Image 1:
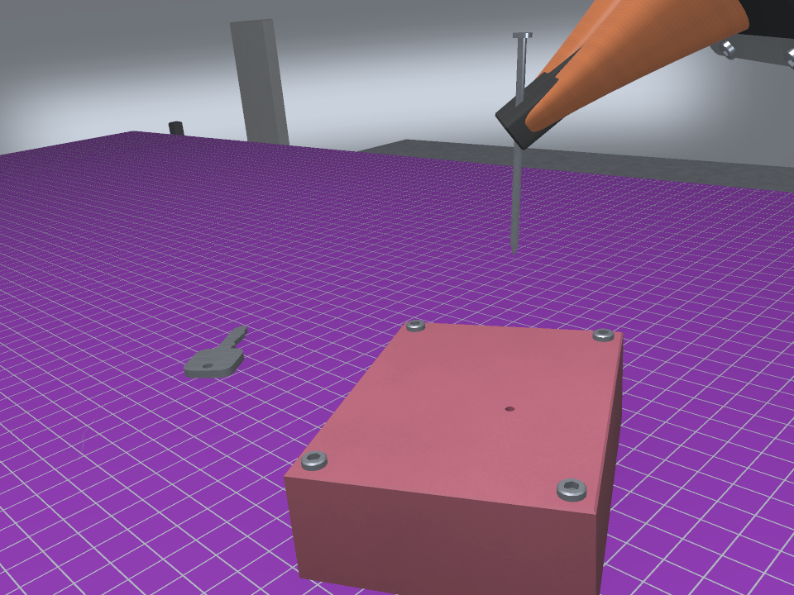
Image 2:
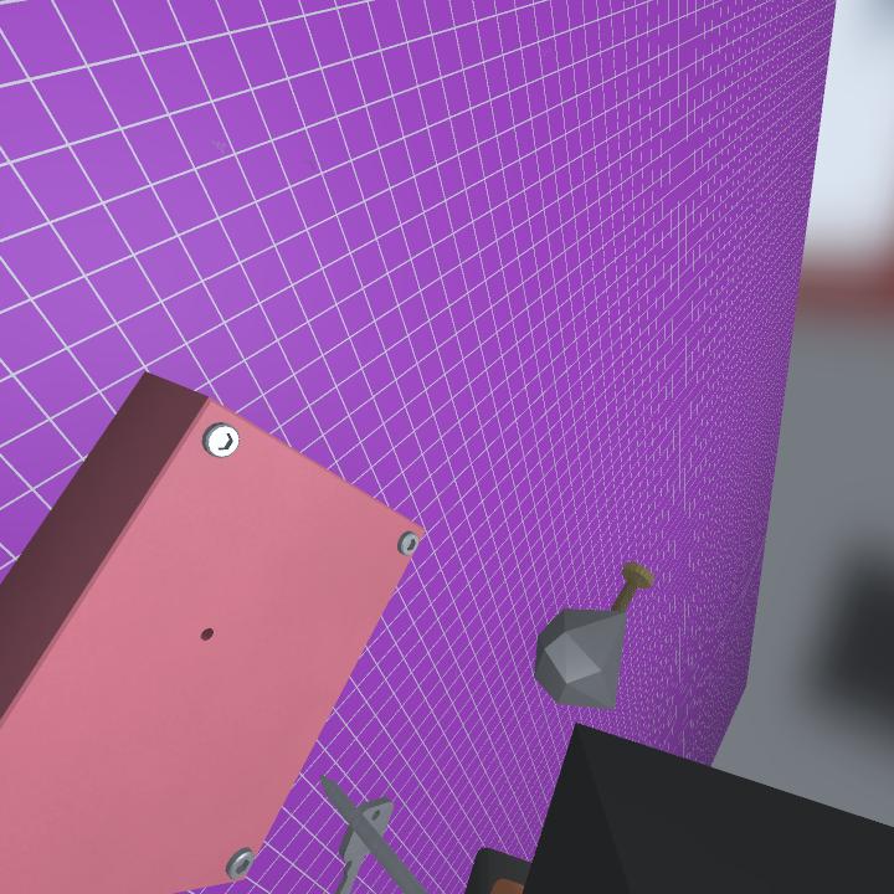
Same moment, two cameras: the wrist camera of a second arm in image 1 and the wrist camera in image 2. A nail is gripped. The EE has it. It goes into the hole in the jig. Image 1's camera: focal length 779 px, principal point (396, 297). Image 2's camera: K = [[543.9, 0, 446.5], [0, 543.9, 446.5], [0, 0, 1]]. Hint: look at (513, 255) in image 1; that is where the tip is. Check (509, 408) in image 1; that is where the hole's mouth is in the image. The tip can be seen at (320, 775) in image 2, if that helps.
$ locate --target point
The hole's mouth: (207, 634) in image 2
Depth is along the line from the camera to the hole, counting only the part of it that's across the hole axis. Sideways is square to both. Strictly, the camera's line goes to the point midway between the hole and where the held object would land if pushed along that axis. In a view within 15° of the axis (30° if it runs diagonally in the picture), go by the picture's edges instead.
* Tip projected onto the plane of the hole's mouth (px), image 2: (193, 639)
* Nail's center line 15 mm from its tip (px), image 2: (385, 855)
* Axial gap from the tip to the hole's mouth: 4.08 cm

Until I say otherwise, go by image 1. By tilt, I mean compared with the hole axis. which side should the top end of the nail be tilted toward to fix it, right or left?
left

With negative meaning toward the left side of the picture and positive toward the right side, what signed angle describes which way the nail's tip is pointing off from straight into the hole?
-4°
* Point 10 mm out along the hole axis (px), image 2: (232, 659)

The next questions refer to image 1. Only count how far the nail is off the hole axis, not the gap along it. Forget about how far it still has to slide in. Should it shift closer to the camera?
Yes

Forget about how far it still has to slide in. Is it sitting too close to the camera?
No
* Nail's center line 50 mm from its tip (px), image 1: (522, 33)
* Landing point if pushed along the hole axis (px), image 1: (519, 406)

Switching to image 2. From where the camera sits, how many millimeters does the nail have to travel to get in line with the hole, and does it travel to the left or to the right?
2.2 mm, to the right

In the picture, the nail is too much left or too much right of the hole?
Too much left
